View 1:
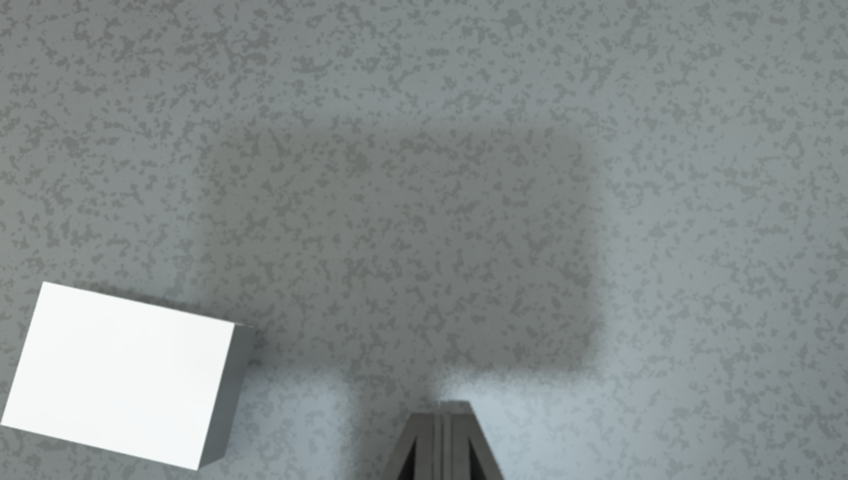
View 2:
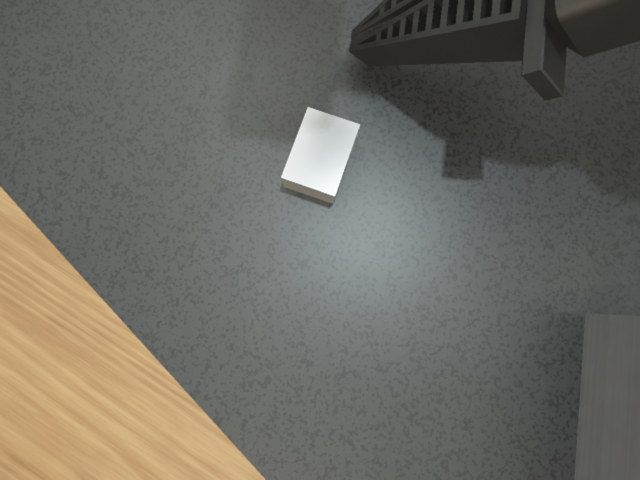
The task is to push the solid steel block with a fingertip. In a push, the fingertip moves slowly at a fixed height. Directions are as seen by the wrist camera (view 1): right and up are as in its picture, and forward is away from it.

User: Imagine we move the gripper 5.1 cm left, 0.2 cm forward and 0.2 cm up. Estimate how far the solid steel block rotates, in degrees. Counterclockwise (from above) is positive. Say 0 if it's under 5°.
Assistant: -23
